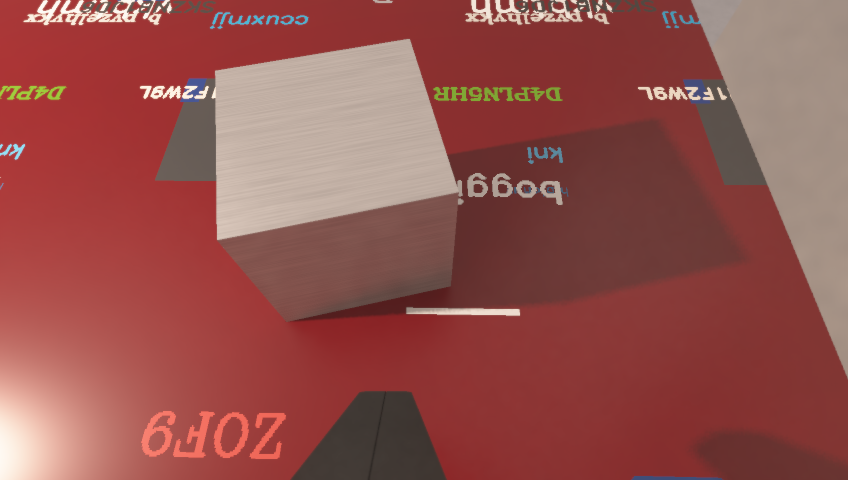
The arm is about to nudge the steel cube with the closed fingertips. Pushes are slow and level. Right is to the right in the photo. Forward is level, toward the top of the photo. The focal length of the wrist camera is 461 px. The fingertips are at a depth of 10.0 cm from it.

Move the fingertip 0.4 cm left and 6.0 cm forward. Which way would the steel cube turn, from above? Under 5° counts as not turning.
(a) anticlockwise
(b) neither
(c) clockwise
a
